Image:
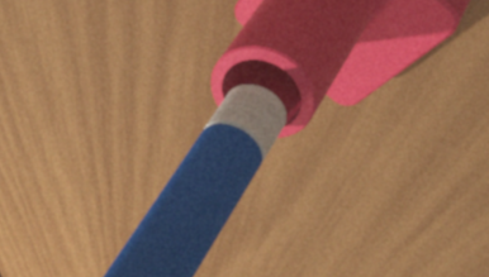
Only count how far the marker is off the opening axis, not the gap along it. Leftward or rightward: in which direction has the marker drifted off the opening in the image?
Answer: Rightward

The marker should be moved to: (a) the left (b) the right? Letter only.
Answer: a

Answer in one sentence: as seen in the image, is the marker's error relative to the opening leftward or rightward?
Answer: Its error is rightward.

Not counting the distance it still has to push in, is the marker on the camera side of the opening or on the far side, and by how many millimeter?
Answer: On the far side, 1 mm.

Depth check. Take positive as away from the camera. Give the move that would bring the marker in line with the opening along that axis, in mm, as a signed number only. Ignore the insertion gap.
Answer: -1
